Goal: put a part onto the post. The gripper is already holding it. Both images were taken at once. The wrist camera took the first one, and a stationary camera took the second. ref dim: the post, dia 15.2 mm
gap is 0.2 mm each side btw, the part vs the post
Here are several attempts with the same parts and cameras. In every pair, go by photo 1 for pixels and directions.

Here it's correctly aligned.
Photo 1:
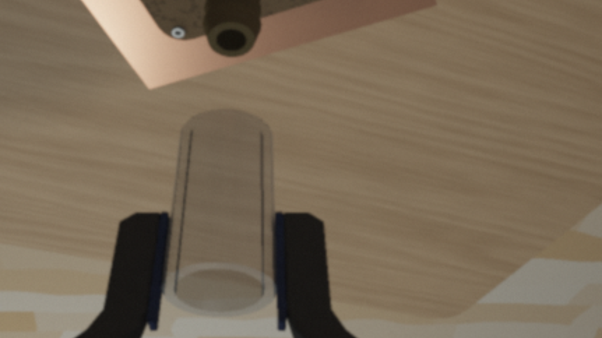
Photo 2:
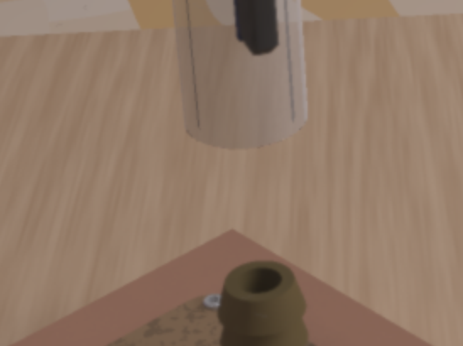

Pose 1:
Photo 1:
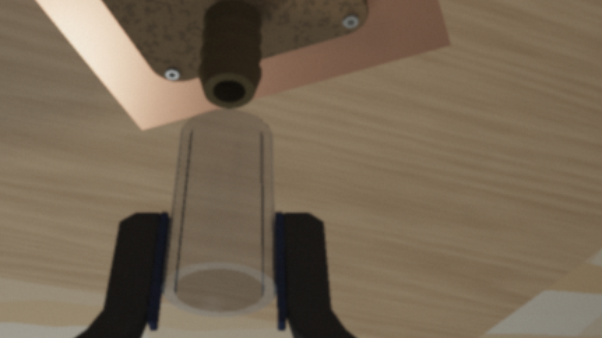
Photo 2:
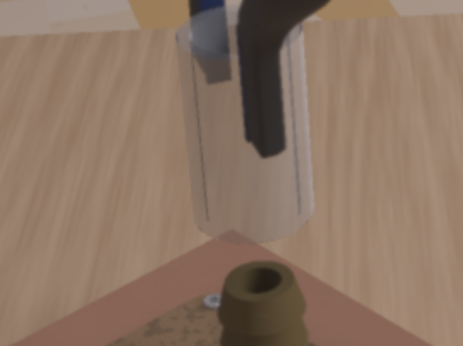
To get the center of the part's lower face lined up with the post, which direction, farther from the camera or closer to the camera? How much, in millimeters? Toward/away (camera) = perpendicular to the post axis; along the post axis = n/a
0.0 mm
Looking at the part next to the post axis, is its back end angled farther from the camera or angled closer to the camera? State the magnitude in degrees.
0.0°

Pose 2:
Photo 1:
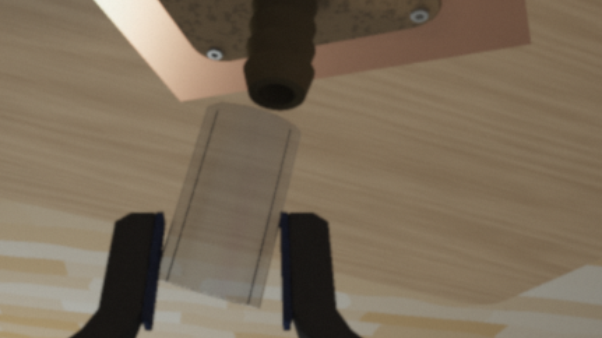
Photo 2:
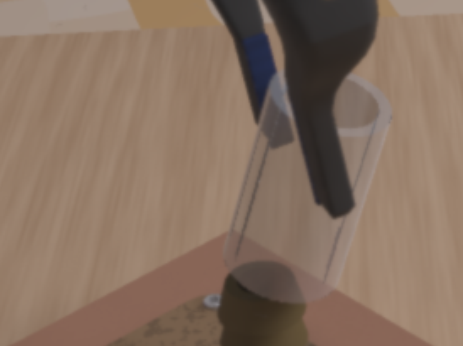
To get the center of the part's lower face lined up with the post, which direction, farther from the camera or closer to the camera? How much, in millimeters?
3.0 mm closer
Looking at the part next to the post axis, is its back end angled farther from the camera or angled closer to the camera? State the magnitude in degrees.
15.5° farther

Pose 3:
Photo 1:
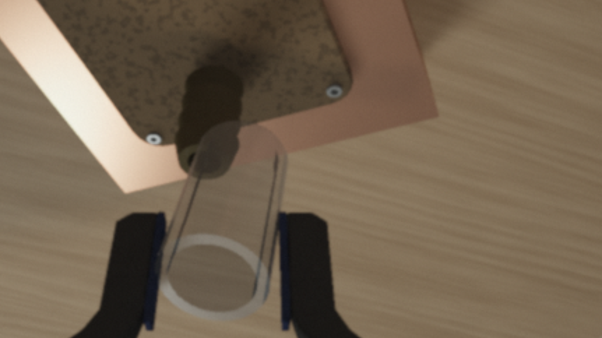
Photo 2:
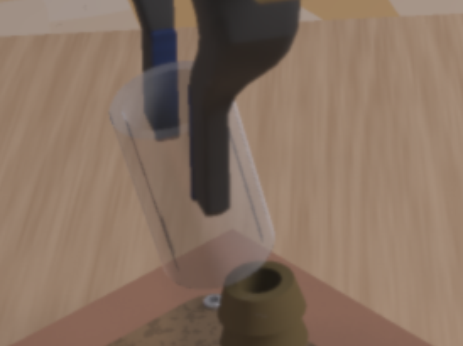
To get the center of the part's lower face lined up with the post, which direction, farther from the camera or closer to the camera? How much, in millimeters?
5.2 mm farther
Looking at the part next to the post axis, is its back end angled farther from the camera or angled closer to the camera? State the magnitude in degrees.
10.8° closer

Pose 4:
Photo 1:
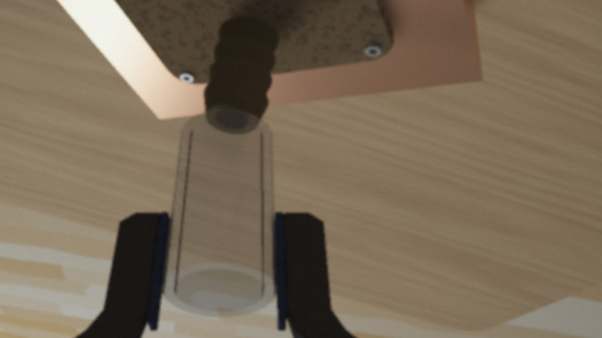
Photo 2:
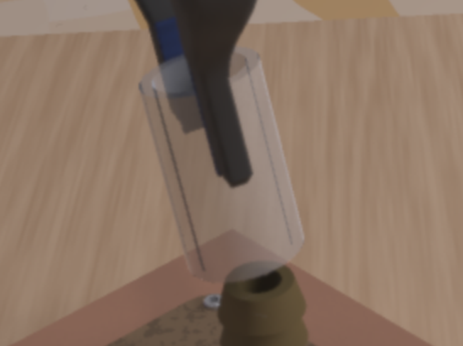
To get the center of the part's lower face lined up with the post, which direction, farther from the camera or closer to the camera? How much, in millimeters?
1.8 mm farther
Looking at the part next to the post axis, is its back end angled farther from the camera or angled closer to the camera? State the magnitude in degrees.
8.1° closer
